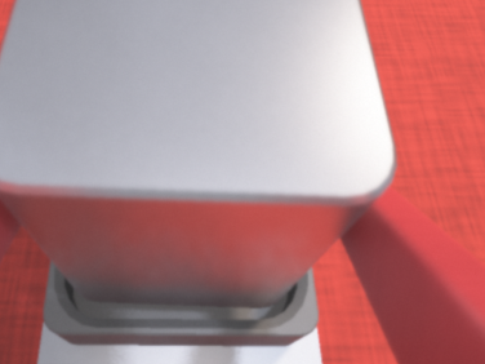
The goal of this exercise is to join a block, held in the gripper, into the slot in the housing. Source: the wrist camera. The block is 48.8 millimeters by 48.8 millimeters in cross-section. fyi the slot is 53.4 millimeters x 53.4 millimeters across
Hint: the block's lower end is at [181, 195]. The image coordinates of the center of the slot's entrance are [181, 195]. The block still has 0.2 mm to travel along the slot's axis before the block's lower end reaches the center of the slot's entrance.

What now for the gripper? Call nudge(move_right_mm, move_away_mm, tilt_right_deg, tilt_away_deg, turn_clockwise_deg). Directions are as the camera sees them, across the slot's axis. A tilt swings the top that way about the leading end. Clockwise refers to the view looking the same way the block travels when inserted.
nudge(0.0, 0.1, 0, 0, -2)

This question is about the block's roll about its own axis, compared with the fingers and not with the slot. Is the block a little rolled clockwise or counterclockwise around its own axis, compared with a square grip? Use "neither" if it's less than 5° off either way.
neither

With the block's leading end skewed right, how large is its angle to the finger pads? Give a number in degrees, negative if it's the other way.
0.1

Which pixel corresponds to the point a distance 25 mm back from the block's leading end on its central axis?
[182, 153]

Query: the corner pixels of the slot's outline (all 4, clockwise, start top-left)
[85, 99], [277, 101], [304, 318], [57, 316]

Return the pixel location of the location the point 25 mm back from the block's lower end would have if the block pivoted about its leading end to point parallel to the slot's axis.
[182, 153]

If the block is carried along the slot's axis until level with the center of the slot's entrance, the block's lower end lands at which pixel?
[181, 195]

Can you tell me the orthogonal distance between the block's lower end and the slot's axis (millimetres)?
0
